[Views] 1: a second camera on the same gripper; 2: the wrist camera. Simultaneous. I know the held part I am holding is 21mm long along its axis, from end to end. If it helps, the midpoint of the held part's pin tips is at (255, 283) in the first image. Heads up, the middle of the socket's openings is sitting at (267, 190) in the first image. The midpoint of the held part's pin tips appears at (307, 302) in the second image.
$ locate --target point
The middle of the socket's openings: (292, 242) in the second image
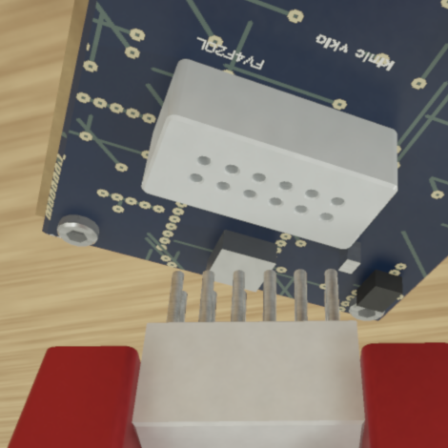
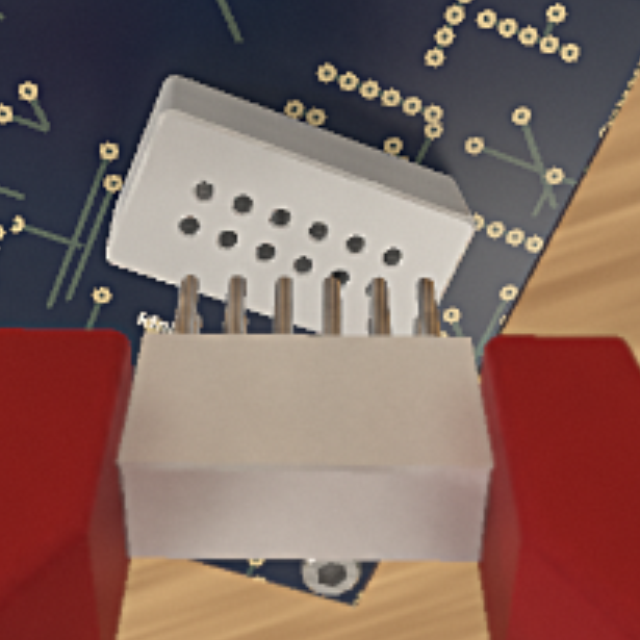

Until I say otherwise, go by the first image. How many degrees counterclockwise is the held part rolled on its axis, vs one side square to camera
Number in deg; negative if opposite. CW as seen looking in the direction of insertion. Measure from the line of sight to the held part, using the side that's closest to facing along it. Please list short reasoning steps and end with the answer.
Across its leading end, its midline runs from (180, 284) to (330, 282)
Square to the camera, that would run from (179, 281) to (330, 285)
So it's rolled about 4° counterclockwise
Answer: 4
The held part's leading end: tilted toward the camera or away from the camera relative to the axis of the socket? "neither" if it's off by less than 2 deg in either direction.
away
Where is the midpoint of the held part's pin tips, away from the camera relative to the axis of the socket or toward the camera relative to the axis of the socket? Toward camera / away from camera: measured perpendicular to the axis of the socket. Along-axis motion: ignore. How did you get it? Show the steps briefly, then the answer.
The first image: leading end at (255, 283), socket at (267, 190)
The second image: leading end at (307, 302), socket at (292, 242)
Let g be the gap along the axis, d the offset away from the first image's camera, and s the offset to the right in the first image
s ≈ -0.3 mm
In the first image it looks 10.8 mm out along the axis: 0.78 g + 0.63 d = 10.8
In the second image it looks 4.6 mm out along the axis: 0.44 g - 0.88 d - 0.2 s = 4.6
Solving: g = 12.8 mm, d = 1.3 mm
Answer: away
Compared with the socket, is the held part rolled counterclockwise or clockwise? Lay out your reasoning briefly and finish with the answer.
Across its leading end, its midline runs from (180, 284) to (330, 282)
Matched to the socket, that would run from (182, 265) to (323, 301)
So it's rolled about 22° counterclockwise
Answer: counterclockwise
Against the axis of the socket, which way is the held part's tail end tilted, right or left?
right
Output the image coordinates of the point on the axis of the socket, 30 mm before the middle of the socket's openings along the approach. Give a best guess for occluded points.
(243, 418)
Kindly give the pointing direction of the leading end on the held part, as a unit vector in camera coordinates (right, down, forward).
[0.00, -0.75, 0.66]
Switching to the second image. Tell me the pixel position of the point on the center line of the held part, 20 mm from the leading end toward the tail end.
(305, 504)
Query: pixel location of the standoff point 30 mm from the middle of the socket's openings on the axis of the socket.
(319, 453)
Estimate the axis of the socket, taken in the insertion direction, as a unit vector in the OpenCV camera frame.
[-0.07, -0.36, 0.93]
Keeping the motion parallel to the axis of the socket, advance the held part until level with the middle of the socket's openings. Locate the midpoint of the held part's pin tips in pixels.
(297, 229)
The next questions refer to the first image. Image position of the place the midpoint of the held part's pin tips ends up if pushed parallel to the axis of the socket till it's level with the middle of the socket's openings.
(264, 197)
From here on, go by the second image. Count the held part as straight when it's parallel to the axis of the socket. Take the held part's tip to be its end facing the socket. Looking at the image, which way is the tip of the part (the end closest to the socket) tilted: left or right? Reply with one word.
right
